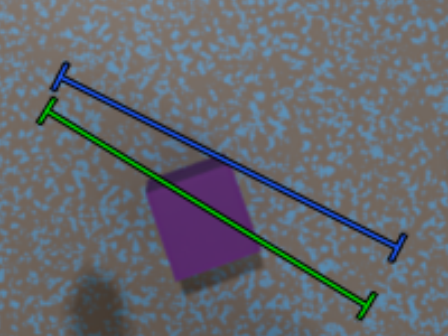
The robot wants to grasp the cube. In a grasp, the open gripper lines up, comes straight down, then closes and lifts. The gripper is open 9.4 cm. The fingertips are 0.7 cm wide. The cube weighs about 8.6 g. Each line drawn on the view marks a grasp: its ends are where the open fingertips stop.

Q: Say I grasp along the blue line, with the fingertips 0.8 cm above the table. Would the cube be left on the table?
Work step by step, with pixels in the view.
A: Open fingertips: [60, 76] and [397, 247]
Way in: clear.
The fingers overlap it by 1.3 cm from their tips.
They meet a corner or a slope.
That's too steep for friction to hold.
Answer: Yes
